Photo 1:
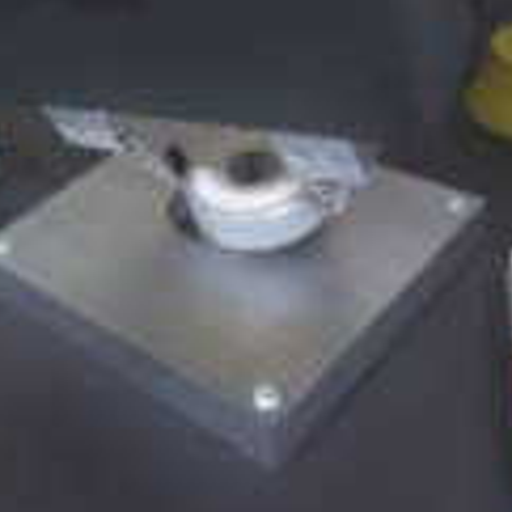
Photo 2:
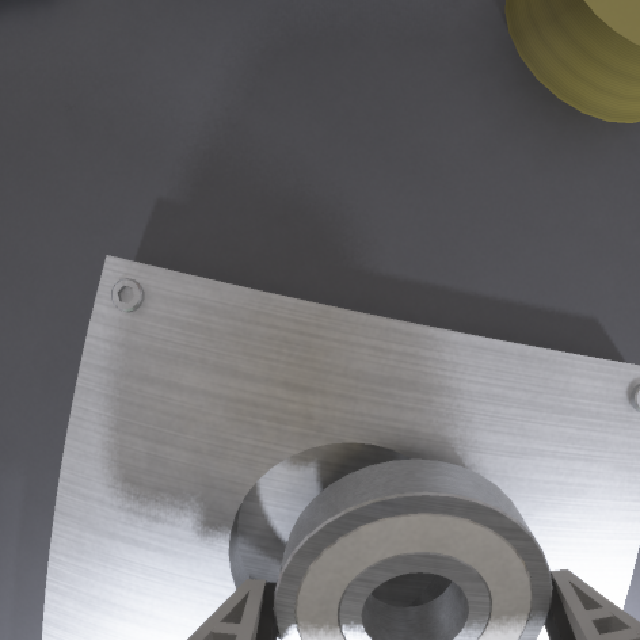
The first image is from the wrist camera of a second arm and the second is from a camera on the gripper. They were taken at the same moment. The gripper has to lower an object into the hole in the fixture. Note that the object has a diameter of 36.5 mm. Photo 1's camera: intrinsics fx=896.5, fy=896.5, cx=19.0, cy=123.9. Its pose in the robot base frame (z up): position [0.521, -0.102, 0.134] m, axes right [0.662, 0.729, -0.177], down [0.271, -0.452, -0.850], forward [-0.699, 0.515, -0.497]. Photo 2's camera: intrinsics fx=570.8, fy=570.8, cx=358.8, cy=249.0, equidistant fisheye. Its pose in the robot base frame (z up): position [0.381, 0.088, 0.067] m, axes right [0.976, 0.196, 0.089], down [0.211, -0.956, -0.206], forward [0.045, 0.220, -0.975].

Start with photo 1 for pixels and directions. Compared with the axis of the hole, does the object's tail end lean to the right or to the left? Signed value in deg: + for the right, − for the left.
-10
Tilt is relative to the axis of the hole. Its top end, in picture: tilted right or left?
left
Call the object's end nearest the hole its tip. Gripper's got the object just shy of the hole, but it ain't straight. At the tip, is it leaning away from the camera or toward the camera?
Away
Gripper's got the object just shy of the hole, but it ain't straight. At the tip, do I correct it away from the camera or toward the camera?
Toward
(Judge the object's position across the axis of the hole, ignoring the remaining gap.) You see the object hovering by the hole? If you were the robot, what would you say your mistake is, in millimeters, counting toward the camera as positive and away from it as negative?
+4.3 mm
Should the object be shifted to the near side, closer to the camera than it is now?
No
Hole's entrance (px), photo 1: (234, 207)
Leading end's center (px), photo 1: (261, 198)
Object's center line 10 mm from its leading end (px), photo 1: (253, 172)
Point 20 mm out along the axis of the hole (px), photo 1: (229, 147)
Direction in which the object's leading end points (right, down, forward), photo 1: [0.36, 0.75, 0.56]
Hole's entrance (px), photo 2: (348, 556)
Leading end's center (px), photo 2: (408, 570)
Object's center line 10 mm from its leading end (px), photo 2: (414, 608)
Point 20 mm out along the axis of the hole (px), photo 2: (360, 606)
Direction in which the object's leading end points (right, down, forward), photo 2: [0.00, 0.01, 1.00]
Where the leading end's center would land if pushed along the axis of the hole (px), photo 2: (402, 558)
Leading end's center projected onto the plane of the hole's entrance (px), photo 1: (261, 215)
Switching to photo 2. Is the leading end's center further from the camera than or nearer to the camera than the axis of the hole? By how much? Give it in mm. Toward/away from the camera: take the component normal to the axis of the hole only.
Further, 3.3 mm
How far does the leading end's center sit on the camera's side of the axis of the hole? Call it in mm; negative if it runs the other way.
-3.3
